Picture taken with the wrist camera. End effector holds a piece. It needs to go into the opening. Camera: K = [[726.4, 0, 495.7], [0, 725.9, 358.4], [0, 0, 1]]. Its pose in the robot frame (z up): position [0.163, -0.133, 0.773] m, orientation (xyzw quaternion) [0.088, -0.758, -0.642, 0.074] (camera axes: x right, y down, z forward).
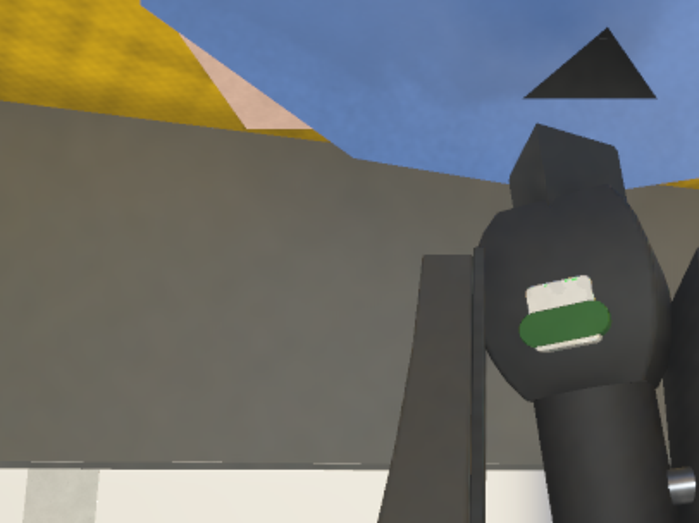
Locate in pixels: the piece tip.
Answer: (553, 148)

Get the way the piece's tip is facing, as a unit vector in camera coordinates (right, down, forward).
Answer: [-0.15, -0.98, 0.15]

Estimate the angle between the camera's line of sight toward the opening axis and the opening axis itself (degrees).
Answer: 60°

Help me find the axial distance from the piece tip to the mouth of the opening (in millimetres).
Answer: 7.6 mm

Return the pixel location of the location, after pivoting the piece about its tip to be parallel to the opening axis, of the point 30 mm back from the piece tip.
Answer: (557, 441)

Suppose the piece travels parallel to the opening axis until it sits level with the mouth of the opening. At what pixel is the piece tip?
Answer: (552, 81)

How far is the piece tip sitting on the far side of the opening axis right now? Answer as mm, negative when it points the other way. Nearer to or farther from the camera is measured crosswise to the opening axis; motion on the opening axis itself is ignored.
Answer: 0.2

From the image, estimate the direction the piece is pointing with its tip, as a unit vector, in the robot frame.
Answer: [0.15, 0.02, -0.99]

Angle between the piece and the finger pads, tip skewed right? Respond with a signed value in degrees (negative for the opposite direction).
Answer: -9

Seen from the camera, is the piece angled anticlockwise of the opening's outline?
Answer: Yes

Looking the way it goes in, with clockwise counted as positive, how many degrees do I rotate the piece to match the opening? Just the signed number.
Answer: +19

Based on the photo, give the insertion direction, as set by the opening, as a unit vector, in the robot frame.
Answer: [0.00, 0.00, -1.00]

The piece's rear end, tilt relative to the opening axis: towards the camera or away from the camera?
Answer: away

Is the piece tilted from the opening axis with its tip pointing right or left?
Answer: left

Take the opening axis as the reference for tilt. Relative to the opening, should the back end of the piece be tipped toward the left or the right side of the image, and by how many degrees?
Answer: Toward the left side, 8 degrees
